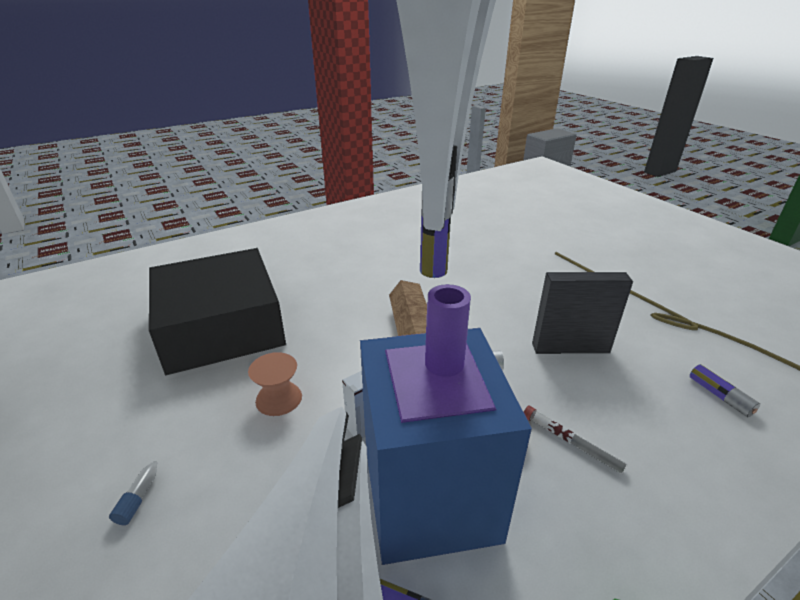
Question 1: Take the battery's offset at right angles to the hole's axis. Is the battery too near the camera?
No
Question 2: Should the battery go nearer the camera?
Yes
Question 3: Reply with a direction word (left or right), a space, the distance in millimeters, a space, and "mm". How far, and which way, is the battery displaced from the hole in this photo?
left 8.6 mm
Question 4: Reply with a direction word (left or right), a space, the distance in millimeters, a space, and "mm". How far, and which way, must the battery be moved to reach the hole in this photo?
right 8.6 mm
